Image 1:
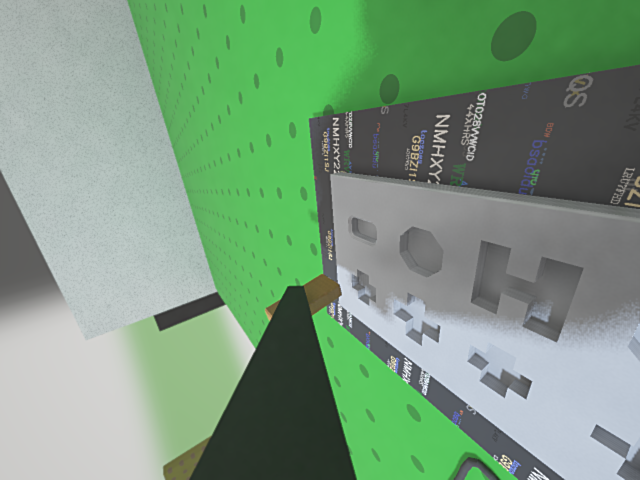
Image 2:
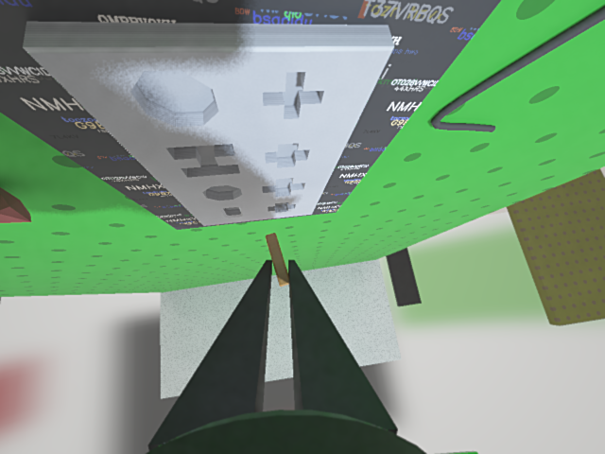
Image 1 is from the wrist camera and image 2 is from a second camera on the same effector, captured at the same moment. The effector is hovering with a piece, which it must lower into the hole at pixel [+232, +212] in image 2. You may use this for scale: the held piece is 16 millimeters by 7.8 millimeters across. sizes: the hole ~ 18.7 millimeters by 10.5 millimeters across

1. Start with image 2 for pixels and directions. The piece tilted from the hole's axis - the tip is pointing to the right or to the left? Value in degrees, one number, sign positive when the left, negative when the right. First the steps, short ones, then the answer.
Tip at [270, 236]
30 mm back along its center line: [282, 277]
If it were straight, that would be at [275, 279]
The difference has a component of 7.2 px to the right
At about 1.48 px/mm, that's 7.2 / 1.48 = 4.9 mm
Its back end leans asin(4.9 / 30) = 9° that way, so its tip points to the left
Final answer: +9
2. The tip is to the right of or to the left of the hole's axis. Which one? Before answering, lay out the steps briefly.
Tip at [270, 236], hole at [232, 212]
Gap along the axis ≈ 19.6 mm
Pushed straight in, it lands at [267, 210]
Its miss has a component of 34.9 px to the right
Scale that way ≈ 1.43 px/mm
Offset = 34.9 / 1.43 = 24.4 mm
Final answer: right
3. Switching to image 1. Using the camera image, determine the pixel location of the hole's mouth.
[361, 230]
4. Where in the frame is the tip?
[332, 283]
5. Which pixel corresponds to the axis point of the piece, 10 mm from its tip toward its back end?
[316, 293]
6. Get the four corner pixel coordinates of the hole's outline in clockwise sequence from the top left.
[349, 217], [374, 225], [374, 245], [350, 235]
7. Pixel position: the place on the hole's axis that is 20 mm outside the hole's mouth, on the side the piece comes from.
[330, 241]
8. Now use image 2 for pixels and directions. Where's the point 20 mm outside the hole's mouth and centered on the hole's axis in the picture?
[235, 240]
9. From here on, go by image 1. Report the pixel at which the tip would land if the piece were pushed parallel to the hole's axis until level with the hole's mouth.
[360, 270]
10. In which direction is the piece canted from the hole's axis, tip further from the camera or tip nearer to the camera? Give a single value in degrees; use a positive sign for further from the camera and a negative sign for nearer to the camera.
-5
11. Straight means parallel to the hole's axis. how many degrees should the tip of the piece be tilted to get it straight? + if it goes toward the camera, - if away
-5°
